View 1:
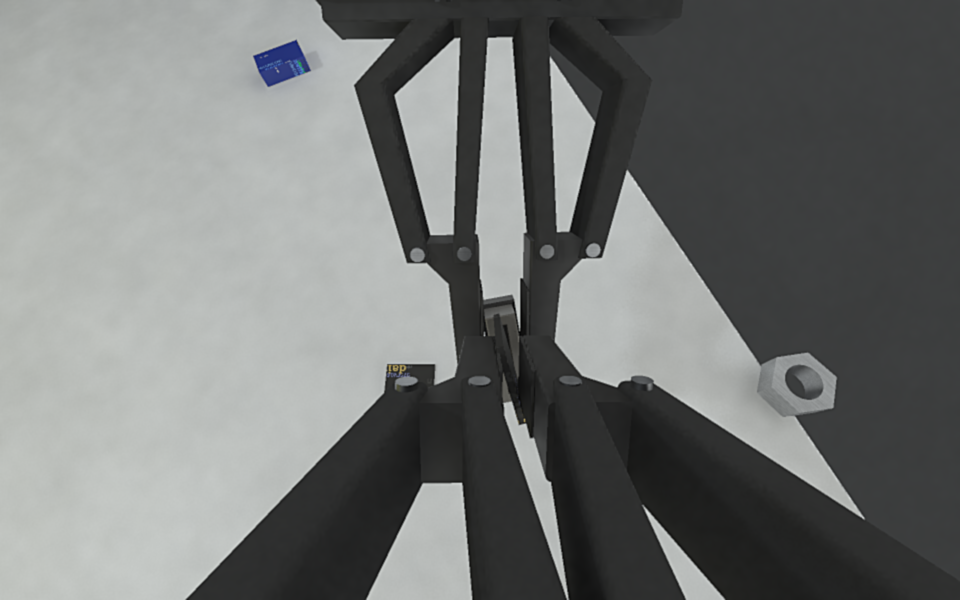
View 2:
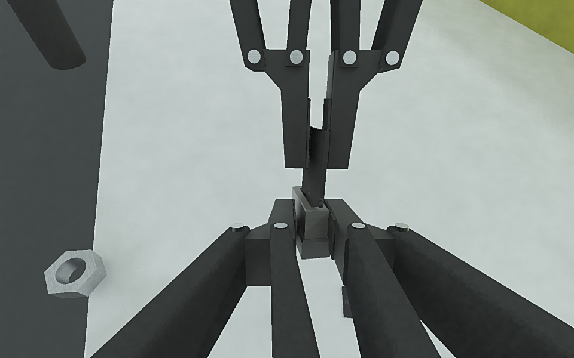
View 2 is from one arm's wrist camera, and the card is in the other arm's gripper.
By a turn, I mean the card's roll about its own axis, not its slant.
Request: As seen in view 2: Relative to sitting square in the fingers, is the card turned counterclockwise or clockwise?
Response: Counterclockwise

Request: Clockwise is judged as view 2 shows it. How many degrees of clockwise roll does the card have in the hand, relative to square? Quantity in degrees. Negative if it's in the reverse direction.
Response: -16

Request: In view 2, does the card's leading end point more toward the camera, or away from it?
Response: Away
